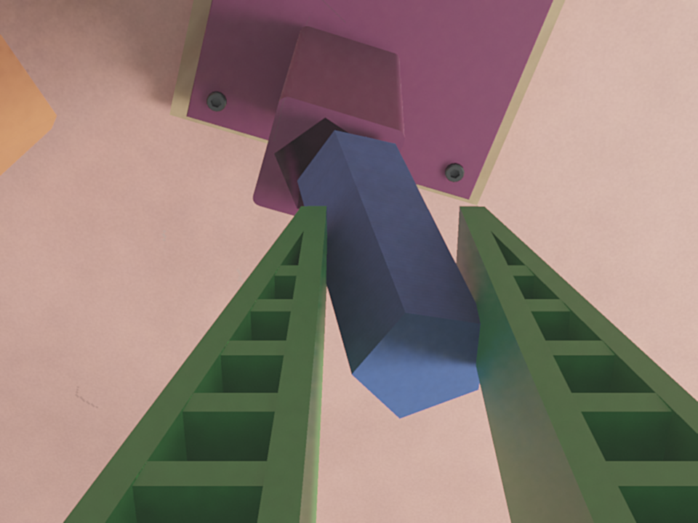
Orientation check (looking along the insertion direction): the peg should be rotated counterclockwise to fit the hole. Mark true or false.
False
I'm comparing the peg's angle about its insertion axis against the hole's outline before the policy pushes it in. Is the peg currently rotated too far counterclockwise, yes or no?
Yes.
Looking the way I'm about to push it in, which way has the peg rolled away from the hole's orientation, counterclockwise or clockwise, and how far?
Counterclockwise, 17°.
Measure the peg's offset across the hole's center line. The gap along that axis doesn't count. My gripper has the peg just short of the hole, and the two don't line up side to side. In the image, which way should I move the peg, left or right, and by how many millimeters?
Left, 4.1 mm
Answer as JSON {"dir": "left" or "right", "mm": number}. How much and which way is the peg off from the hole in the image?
{"dir": "right", "mm": 4.1}
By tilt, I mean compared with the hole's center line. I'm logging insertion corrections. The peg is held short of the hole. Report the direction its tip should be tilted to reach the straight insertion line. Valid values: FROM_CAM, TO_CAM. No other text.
FROM_CAM
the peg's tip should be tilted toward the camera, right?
no
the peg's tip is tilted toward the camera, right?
yes
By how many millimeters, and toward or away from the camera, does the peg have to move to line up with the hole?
0.7 mm away from the camera.
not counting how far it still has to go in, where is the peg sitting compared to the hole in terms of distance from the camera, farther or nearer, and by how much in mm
nearer, 0.7 mm
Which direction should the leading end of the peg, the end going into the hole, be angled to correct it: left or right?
right
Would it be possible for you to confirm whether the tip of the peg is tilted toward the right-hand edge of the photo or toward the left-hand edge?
It is tilted toward the left-hand edge.
